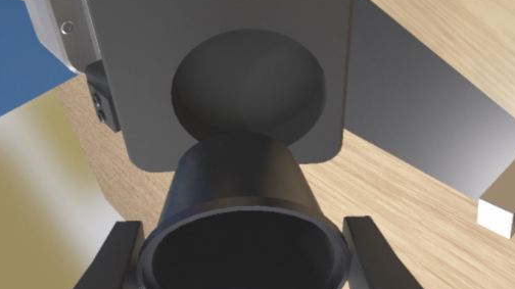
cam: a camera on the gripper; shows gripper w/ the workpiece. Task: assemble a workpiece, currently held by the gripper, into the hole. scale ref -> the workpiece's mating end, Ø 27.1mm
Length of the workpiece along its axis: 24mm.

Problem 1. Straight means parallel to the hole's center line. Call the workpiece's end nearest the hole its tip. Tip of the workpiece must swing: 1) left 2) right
2

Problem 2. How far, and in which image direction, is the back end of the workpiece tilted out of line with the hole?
2° to the right

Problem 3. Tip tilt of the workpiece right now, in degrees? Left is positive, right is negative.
+2°

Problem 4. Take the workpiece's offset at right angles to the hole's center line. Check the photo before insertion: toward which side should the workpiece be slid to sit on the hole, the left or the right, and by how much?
The right, 3.3 mm

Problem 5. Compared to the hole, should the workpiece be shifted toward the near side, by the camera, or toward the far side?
Toward the near side, 4.9 mm.

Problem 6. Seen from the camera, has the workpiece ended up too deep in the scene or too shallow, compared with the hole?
Too deep

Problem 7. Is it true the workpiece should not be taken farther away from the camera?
Yes
